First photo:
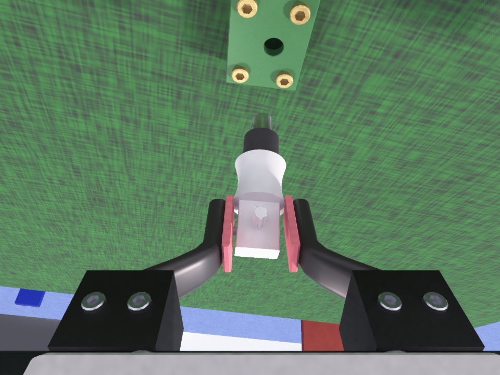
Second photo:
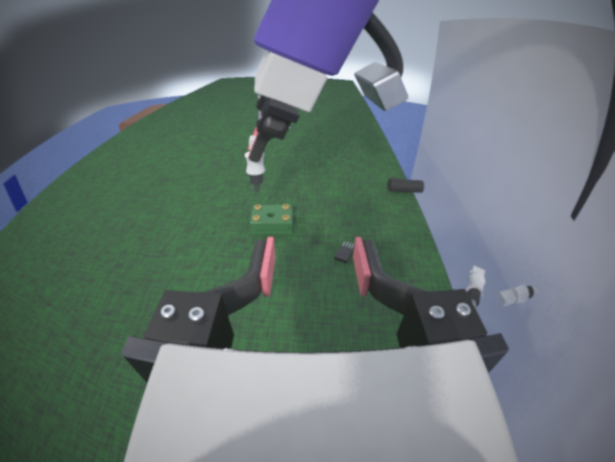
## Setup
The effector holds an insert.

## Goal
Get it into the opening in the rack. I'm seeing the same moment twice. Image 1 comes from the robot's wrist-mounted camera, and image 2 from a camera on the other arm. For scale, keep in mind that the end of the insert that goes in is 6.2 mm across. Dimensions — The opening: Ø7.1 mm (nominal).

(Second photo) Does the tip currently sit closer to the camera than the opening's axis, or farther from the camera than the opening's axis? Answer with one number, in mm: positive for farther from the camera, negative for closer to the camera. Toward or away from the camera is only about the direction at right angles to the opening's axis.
2.8

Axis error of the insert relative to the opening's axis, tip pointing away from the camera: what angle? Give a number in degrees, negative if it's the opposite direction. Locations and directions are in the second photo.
0.0

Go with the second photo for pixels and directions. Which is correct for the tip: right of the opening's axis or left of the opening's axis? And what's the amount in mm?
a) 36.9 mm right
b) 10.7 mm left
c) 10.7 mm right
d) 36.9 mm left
b
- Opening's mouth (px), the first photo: (273, 47)
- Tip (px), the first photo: (262, 119)
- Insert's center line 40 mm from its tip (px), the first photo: (257, 224)
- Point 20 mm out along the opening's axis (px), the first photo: (272, 85)
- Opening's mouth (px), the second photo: (270, 214)
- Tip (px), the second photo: (257, 190)
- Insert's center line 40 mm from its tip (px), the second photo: (254, 148)
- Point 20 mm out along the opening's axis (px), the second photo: (269, 195)
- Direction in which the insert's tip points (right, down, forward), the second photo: [-0.03, 0.77, 0.63]
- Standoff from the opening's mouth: 24.3 mm
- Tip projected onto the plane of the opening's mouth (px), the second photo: (259, 213)
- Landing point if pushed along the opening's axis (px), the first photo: (264, 72)
